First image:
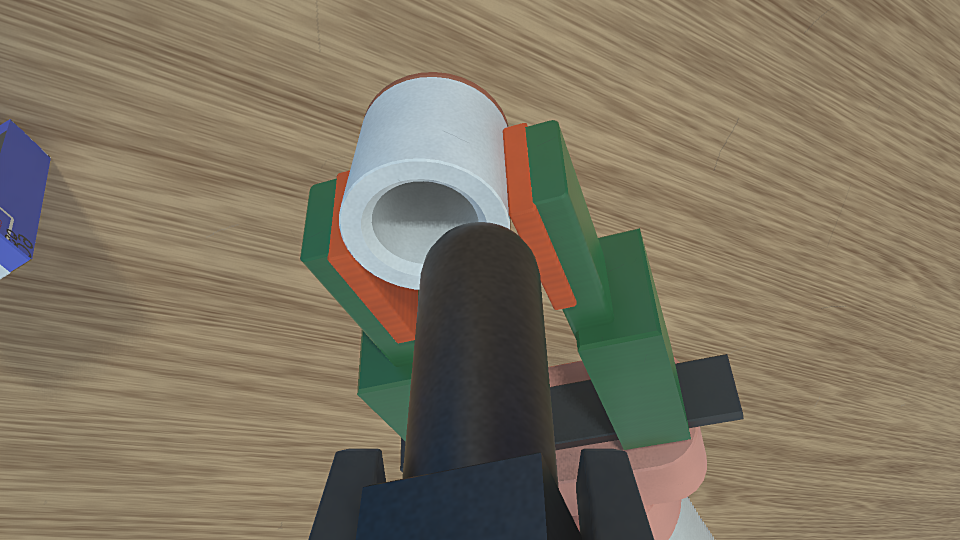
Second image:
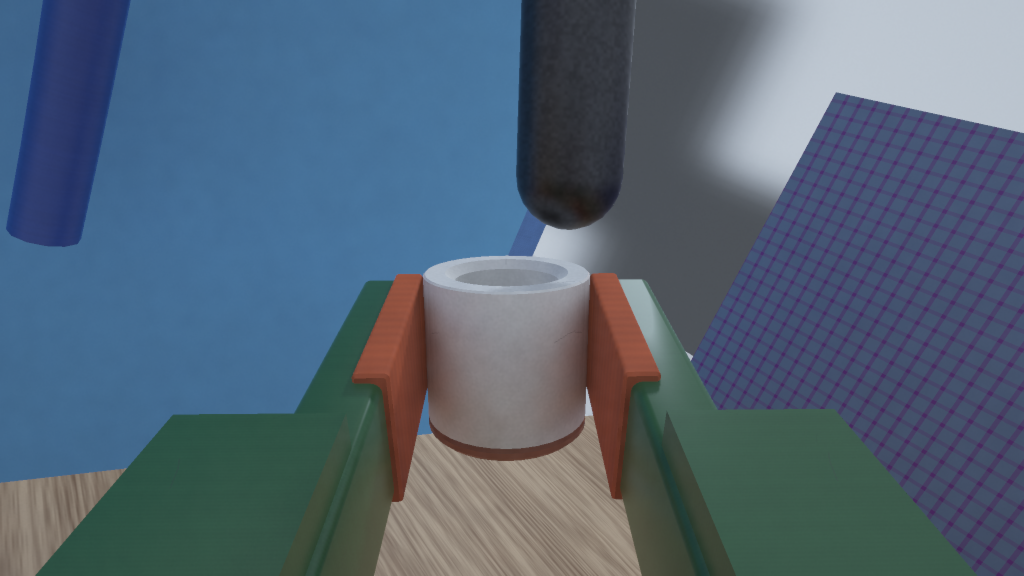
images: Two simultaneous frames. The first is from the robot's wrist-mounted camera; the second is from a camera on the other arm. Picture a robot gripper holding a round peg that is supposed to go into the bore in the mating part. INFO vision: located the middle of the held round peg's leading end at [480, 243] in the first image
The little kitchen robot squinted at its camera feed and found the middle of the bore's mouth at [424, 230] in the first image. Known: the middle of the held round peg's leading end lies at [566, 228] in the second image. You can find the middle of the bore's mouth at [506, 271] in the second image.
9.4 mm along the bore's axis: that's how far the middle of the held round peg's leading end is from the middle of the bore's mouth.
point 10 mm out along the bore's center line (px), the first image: [420, 262]
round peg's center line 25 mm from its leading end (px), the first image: [480, 335]
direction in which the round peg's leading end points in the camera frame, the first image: [0.00, -0.66, 0.75]
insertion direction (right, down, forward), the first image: [0.03, -0.68, 0.74]
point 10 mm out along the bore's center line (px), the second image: [506, 226]
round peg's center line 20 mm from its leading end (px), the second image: [571, 133]
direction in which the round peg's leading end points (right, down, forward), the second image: [-0.03, 0.97, 0.24]
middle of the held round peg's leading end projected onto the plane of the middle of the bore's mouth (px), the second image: [565, 270]
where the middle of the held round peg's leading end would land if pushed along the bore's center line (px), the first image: [481, 214]
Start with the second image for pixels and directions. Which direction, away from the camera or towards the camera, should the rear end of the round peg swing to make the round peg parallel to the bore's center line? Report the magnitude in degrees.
0.7° towards
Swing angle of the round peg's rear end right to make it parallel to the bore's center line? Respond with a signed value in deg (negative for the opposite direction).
-1.8
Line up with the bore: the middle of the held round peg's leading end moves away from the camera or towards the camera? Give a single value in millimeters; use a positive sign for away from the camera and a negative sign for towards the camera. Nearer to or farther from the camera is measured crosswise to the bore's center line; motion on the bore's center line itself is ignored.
-1.3
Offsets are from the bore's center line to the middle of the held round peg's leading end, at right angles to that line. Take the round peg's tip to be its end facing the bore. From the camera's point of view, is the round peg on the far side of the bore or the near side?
The far side
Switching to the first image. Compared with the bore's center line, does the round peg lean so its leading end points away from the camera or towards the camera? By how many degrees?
1.3° away
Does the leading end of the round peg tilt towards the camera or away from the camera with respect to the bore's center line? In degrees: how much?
1.3° away
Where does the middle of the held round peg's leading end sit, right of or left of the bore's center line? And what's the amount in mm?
11.7 mm right
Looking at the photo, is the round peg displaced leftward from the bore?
No
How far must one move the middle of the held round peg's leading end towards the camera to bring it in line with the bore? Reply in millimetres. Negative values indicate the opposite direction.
-5.8
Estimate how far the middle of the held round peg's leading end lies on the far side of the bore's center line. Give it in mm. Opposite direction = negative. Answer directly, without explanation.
-5.8
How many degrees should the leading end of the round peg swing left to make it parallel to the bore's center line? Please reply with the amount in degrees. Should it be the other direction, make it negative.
-1.4
